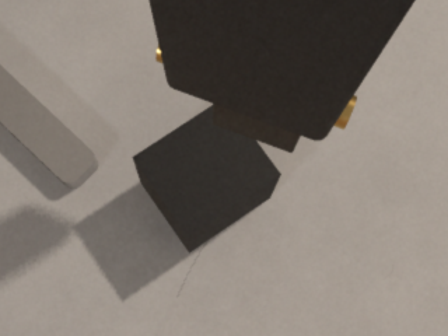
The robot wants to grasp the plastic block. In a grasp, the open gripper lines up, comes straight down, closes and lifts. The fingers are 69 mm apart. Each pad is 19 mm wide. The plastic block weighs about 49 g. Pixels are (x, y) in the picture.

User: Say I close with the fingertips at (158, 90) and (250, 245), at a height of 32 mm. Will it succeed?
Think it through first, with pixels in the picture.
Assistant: Way in: clear.
The fingers overlap it by 4 mm from their tips.
Width at the pads: 37 mm
Once gripped, the pads press on it head-on.
Weight: about 49 g
Center of mass: (206, 179), 0 mm horizontally from the middle of where it's gripped
The pads can hold that.
Answer: Yes.
